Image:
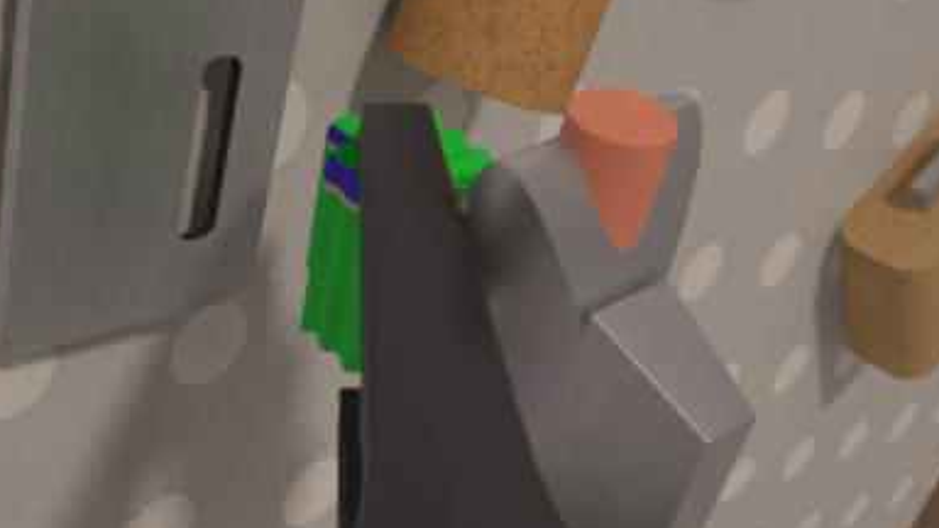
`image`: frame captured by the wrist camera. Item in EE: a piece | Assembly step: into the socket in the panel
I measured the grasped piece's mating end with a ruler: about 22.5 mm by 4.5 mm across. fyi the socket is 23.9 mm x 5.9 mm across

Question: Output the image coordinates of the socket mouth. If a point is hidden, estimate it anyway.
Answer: x=209, y=150
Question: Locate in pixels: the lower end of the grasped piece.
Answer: x=330, y=194
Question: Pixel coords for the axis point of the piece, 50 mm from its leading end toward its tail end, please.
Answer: x=658, y=463
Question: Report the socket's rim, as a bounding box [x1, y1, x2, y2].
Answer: [179, 55, 240, 239]
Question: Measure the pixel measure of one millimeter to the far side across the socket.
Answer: 5.8
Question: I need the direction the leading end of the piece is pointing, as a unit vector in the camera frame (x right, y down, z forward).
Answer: [-0.59, -0.57, 0.57]
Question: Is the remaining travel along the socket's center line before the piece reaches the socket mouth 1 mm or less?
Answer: no
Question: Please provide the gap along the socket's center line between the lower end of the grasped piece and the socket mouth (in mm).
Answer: 15 mm
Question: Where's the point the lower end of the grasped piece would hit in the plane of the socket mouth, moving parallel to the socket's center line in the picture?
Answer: x=253, y=145
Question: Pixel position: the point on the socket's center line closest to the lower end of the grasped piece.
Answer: x=286, y=201
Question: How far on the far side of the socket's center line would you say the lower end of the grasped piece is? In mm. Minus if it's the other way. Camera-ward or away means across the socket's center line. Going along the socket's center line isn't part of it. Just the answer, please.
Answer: 6
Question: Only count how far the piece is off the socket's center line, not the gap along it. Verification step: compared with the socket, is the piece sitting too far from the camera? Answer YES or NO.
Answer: YES
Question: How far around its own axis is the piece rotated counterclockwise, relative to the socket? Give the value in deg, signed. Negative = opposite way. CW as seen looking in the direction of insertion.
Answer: 10
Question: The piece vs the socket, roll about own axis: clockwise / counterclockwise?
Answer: counterclockwise
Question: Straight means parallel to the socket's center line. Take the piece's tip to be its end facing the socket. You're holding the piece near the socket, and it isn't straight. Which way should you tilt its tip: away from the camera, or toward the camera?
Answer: away
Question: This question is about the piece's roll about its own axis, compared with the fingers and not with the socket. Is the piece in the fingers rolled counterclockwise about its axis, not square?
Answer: no
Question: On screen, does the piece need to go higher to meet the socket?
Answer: No
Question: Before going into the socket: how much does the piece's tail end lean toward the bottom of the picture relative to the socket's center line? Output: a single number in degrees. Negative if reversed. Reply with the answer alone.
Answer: 5
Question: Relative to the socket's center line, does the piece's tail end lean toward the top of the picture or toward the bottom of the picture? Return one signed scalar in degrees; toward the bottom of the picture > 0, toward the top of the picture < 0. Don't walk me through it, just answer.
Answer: 5
